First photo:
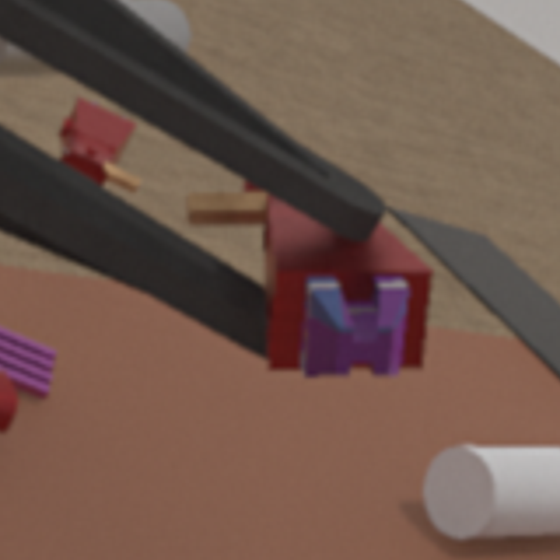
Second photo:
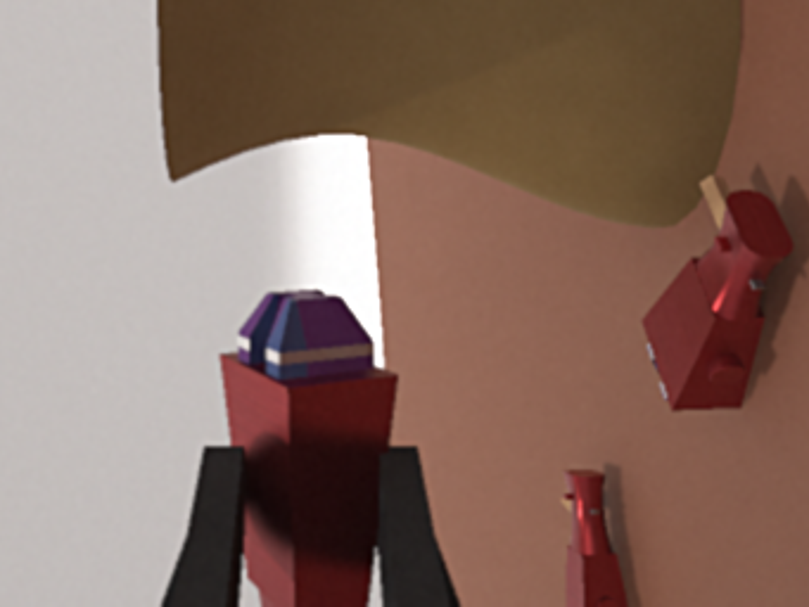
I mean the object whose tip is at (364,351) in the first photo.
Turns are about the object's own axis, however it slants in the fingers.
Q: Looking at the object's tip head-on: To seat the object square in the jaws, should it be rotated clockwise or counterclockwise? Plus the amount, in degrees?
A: 26.1 degrees clockwise

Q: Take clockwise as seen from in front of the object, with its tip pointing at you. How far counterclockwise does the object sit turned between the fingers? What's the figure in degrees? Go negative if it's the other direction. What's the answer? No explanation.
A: 26.1

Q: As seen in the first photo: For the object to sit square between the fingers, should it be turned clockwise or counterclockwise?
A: Clockwise
